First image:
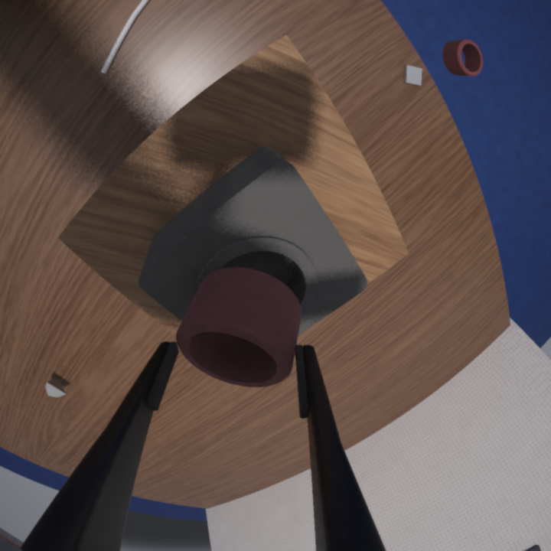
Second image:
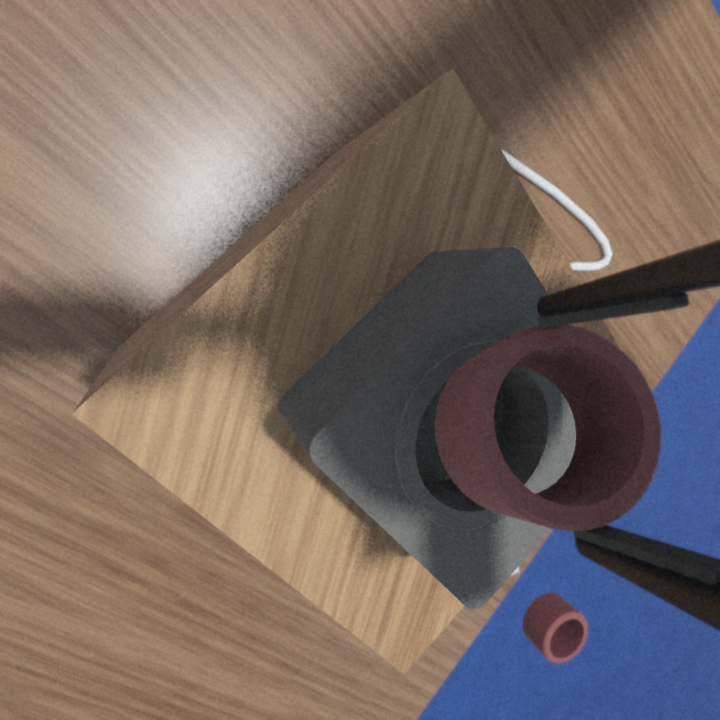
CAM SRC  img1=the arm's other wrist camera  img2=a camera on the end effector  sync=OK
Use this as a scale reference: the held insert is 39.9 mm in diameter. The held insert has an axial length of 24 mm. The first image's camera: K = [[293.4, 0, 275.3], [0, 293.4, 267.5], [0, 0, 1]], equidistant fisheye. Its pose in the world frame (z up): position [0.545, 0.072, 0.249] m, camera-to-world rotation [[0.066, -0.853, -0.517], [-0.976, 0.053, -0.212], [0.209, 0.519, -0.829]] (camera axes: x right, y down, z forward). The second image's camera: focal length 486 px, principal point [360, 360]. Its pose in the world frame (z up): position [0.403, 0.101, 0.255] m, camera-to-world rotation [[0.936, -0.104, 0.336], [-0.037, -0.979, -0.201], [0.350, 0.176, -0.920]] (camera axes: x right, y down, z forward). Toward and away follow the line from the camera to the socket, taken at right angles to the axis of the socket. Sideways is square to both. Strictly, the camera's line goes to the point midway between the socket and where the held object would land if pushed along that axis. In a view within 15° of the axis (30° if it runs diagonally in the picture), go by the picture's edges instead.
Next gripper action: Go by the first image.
Swing the held insert's rear end 24 deg right and 6 deg toward the camera, pivoting on its leading end. Move the held insert 4.9 mm right and 2.7 mm away from the camera. Then push it straight in.
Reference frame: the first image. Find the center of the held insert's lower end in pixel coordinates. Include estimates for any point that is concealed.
[248, 307]
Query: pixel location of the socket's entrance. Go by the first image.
[258, 294]
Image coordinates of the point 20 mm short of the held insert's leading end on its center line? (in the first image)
[234, 351]
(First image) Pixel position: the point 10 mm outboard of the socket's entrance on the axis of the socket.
[262, 310]
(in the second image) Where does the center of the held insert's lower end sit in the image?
[515, 429]
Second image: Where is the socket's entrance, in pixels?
[485, 438]
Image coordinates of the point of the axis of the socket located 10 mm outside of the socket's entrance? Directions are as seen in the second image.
[510, 451]
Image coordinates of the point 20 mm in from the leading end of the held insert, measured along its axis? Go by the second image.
[560, 424]
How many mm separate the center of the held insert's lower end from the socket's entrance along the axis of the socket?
9.8 mm
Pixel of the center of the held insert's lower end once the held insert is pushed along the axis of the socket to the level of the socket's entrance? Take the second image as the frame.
[491, 417]
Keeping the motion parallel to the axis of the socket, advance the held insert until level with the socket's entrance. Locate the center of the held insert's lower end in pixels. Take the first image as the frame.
[245, 292]
